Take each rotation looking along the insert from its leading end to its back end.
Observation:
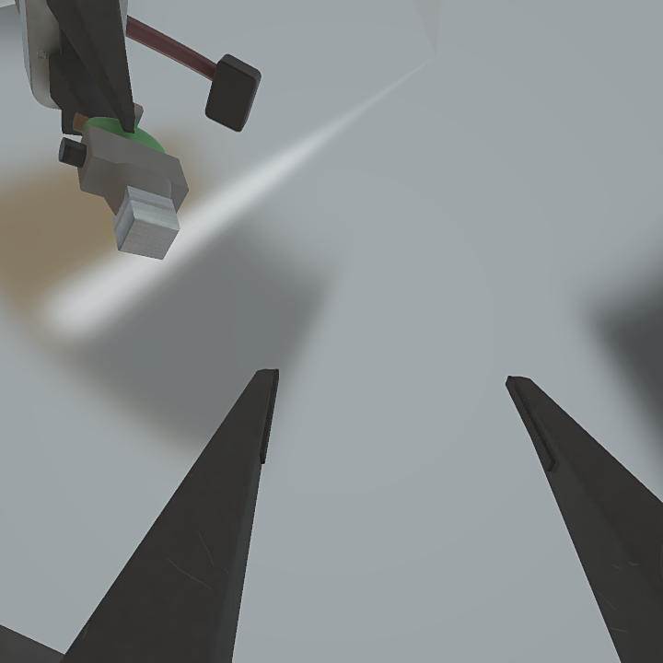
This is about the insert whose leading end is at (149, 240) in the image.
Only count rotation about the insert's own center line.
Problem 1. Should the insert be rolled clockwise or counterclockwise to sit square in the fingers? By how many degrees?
counterclockwise, 14°

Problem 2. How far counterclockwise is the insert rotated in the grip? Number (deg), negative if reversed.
-14
